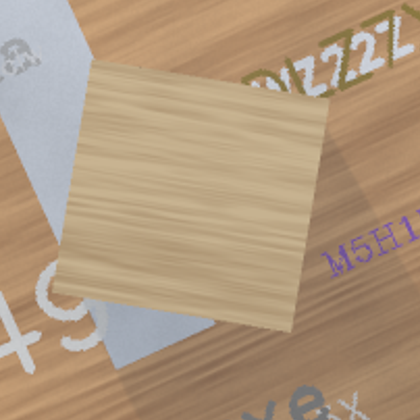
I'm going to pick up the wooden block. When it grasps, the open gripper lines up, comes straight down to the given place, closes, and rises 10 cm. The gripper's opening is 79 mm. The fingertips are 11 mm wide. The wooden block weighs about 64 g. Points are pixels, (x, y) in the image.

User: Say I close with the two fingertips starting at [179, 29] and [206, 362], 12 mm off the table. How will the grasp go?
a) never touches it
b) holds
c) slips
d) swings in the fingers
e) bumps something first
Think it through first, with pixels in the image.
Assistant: Way in: clear.
The fingers overlap it by 28 mm from their tips.
Width at the pads: 56 mm
Once gripped, the pads press on it about 15° from head-on.
Weight: about 64 g
Center of mass: [194, 199], 1 mm horizontally from the middle of where it's gripped
The pads can hold that.
Answer: b
